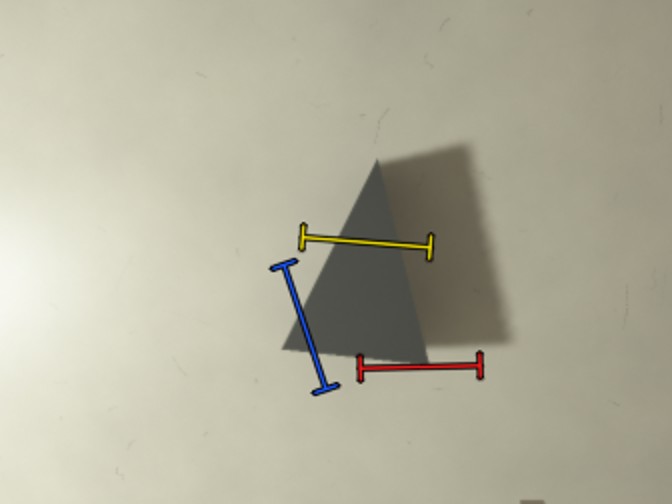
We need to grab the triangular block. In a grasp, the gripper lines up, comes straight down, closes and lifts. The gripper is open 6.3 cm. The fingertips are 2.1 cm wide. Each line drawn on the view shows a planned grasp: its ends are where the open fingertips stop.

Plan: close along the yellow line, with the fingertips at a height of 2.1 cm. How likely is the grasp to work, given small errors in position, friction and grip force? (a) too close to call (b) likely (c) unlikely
b
